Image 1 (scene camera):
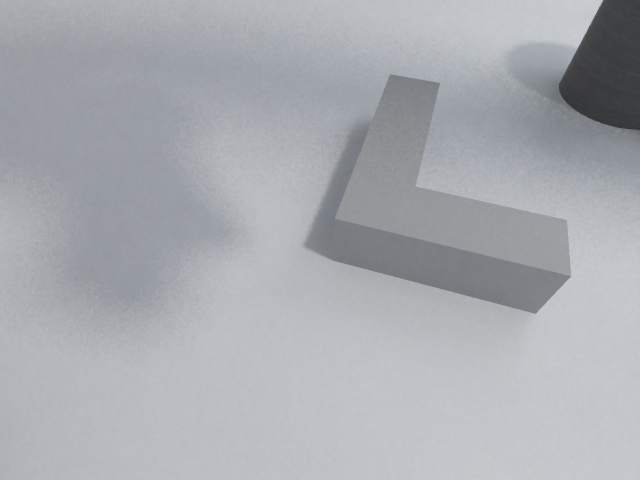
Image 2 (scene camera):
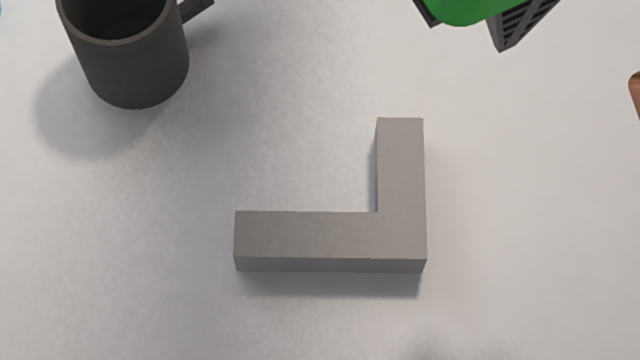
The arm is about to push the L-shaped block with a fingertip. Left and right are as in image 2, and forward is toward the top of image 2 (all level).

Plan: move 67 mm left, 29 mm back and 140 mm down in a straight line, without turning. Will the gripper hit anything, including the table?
No
